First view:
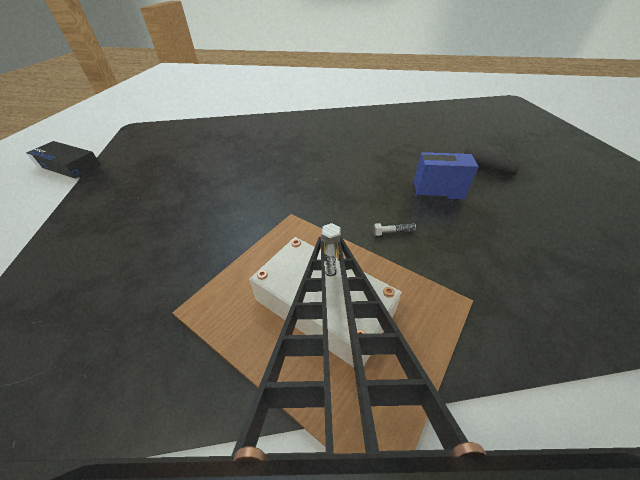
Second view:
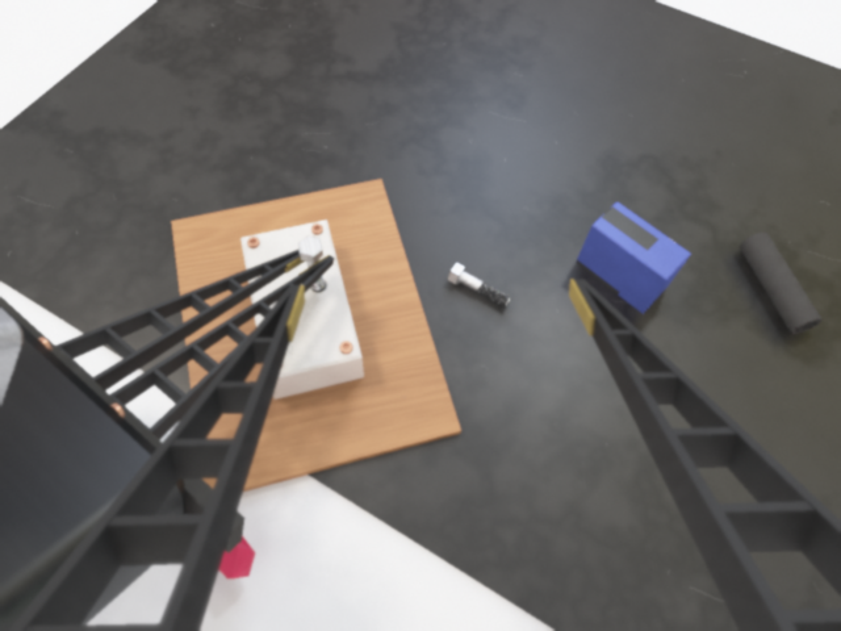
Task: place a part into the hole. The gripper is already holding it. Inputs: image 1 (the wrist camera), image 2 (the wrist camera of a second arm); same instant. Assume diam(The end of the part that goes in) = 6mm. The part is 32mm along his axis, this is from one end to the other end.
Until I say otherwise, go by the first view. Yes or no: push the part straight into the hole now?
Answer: Yes. It's lined up and straight, so slide it straight in.
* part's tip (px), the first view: x=330, y=270
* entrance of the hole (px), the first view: x=330, y=270
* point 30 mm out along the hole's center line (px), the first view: x=331, y=233
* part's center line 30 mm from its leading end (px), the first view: x=330, y=232
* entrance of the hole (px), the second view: x=318, y=285
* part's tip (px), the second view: x=318, y=284
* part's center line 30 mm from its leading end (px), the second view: x=310, y=248
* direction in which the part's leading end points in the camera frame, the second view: [-0.02, 0.49, 0.87]
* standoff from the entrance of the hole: 0.2 mm
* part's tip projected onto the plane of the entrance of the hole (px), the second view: x=318, y=285
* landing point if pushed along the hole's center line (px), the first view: x=330, y=271
